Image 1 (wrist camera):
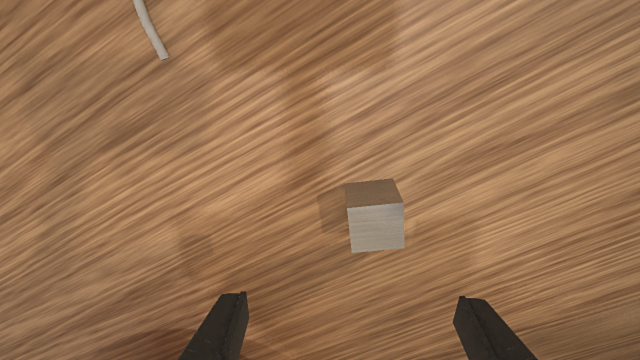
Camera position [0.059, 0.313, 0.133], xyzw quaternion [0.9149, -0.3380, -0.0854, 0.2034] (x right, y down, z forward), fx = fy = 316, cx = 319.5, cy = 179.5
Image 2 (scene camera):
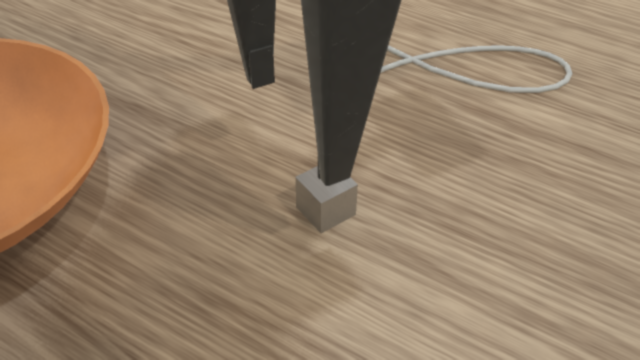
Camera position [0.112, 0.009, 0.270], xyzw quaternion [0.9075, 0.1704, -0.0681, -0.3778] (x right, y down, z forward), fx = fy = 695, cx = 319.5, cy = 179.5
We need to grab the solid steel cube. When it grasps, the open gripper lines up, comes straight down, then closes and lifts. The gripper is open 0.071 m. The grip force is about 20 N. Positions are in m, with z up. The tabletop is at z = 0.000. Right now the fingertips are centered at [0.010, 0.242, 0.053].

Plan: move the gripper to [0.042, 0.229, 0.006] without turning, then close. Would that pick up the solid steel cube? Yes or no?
Yes
